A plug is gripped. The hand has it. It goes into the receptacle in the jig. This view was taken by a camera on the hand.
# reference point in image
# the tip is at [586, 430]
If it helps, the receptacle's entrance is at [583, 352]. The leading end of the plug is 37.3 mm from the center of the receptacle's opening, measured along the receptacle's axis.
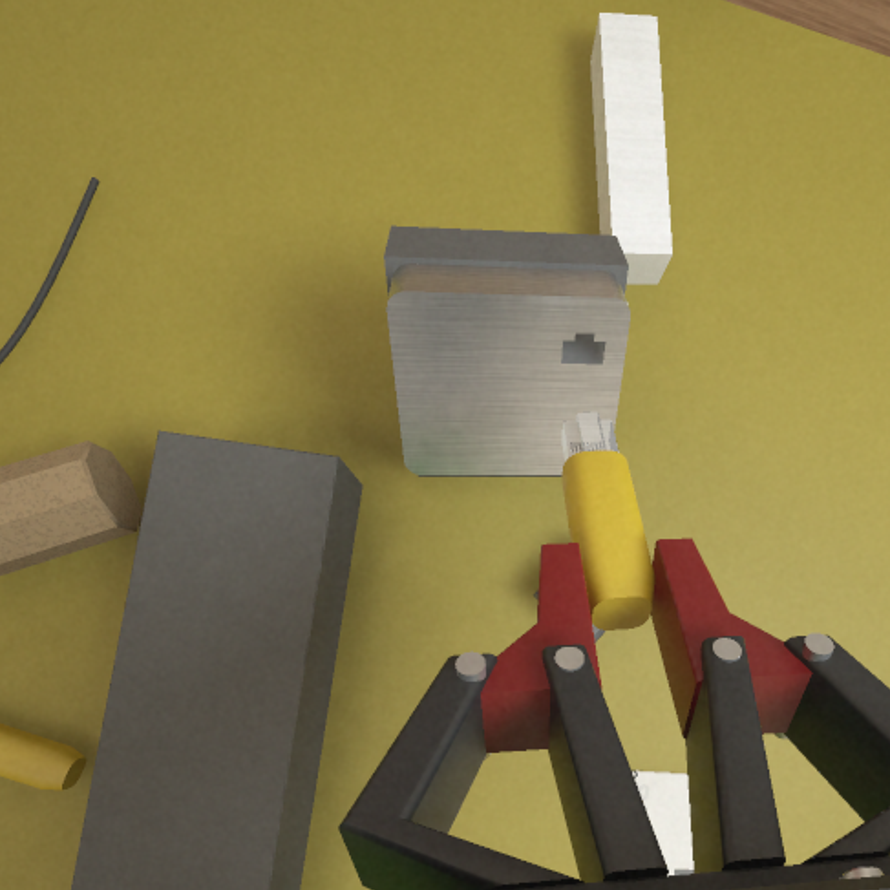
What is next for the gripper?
Tilt the plug's tail end 4.9 degrees towards the camera, pivoting on its tip. Roll it 2.2 degrees clockwise, as seen from its tail end. Move the plug 0.0036 m right. Then guide it straight in.
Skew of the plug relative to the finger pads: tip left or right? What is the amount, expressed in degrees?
Left, 0.8 degrees
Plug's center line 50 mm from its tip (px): [617, 594]
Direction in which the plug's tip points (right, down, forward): [-0.11, -0.76, 0.64]
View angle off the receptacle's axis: 28.7 degrees
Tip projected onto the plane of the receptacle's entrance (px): [570, 354]
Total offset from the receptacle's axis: 0.0037 m
